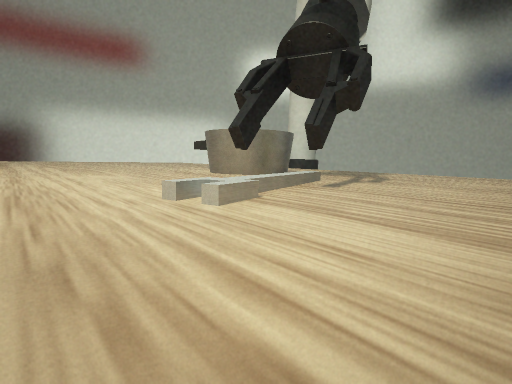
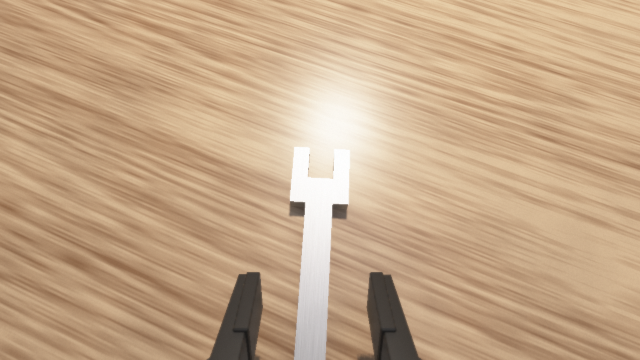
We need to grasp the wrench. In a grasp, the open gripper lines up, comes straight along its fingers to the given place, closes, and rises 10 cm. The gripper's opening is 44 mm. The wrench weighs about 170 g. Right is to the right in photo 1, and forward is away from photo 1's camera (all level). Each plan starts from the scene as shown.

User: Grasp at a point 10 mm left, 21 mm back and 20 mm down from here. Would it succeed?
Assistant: Yes

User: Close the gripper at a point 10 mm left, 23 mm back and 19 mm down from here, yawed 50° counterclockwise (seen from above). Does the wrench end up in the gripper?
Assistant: No

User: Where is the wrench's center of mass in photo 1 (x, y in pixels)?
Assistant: [270, 181]

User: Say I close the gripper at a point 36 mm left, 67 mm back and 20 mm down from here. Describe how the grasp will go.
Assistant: It's held firmly, and lifts cleanly.

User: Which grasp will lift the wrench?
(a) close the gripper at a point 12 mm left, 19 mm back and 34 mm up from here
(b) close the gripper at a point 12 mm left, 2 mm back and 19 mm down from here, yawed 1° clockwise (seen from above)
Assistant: (b)
